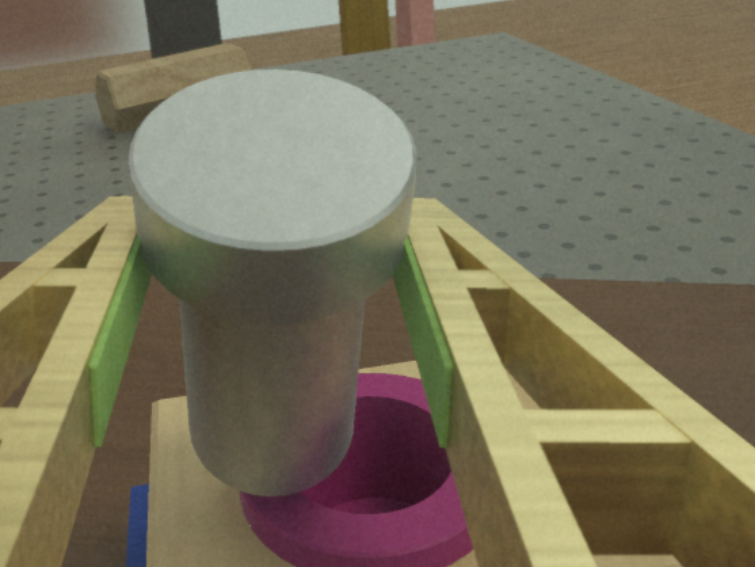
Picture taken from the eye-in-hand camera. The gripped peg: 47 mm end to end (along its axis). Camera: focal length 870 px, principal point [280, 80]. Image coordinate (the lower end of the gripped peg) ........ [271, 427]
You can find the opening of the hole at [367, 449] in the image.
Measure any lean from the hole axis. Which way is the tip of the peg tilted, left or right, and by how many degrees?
Left, 5 degrees

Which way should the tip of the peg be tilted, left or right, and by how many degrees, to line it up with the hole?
Right, 5 degrees

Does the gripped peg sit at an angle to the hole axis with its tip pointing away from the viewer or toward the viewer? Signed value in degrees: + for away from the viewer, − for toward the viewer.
18

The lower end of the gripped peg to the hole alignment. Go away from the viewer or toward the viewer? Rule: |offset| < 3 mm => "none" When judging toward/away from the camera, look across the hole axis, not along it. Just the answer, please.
none

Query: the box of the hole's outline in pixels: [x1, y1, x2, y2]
[282, 396, 454, 514]

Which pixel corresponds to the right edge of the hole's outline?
[453, 442]

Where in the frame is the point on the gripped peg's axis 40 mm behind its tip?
[272, 196]

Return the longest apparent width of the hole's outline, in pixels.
172 px

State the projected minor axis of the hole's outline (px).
117 px

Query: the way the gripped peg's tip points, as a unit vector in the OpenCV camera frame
[-0.01, 0.83, 0.55]

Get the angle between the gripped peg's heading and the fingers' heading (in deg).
71 degrees

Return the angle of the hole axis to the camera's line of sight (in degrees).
51 degrees

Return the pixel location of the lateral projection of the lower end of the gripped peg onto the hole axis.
[365, 418]

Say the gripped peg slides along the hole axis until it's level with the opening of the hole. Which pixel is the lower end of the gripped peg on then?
[274, 458]

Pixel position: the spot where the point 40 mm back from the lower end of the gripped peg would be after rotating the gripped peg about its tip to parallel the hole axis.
[239, 142]

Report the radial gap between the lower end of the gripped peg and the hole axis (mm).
12.5 mm
